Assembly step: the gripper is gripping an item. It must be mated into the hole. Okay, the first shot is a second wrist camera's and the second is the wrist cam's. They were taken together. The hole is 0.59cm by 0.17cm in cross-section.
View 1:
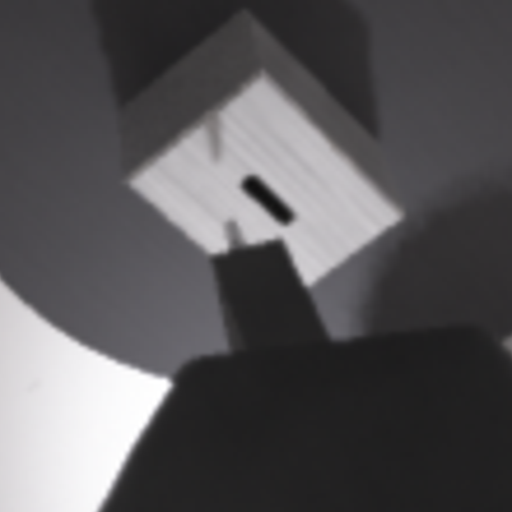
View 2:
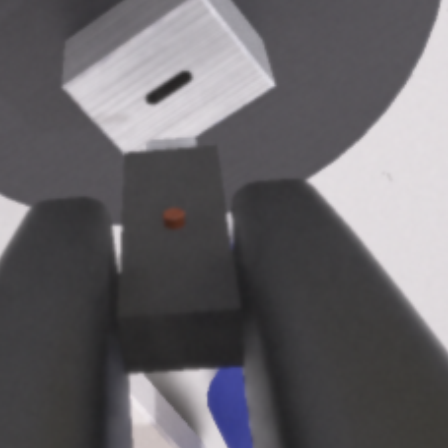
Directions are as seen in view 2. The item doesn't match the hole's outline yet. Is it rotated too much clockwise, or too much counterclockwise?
It's rotated too much clockwise.
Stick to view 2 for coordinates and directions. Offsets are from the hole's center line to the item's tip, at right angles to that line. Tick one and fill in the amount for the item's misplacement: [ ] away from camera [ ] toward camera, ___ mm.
Away from camera, 3 mm
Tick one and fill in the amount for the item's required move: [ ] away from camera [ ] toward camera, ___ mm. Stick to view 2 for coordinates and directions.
Toward camera, 3 mm
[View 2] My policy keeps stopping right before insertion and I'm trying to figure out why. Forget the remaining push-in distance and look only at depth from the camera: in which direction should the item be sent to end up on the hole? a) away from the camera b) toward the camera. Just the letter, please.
b
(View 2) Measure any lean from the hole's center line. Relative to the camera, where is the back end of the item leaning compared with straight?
Toward the camera
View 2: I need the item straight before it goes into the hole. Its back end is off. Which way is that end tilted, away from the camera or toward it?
Toward the camera.
